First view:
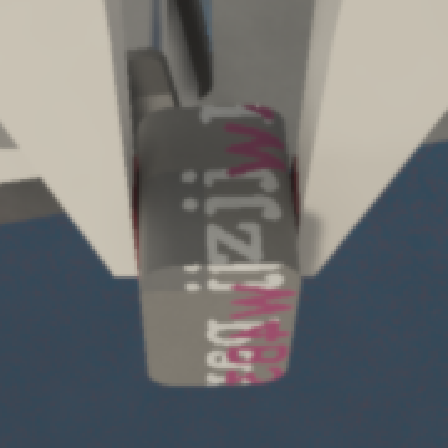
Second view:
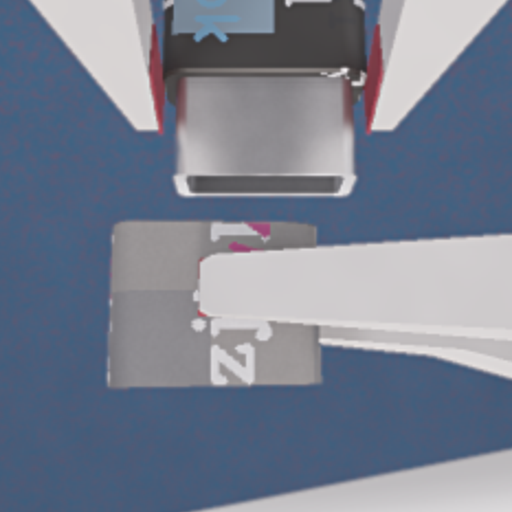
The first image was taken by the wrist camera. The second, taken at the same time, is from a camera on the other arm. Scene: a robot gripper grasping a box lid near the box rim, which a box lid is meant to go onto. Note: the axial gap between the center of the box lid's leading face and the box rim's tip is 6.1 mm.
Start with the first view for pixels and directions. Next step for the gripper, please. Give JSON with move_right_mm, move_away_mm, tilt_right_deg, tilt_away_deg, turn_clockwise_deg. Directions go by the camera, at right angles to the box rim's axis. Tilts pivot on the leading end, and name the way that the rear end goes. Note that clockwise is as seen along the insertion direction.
{"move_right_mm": -12.7, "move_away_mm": -7.3, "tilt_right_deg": -2, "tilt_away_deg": 1, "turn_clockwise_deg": -10}
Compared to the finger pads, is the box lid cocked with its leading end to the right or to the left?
left
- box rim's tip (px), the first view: (132, 121)
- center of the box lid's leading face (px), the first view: (211, 180)
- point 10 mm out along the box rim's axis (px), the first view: (130, 172)
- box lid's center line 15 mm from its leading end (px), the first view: (215, 258)
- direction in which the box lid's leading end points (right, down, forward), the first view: [-0.04, -0.86, 0.51]
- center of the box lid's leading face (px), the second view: (212, 230)
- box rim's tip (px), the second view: (264, 185)
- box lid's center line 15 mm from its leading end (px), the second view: (212, 312)
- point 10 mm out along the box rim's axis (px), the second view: (264, 241)
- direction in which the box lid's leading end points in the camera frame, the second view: [-0.02, -0.96, 0.29]
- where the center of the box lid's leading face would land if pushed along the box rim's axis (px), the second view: (212, 198)
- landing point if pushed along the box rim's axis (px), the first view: (210, 150)
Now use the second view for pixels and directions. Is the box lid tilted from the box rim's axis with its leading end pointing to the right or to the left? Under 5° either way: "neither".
neither
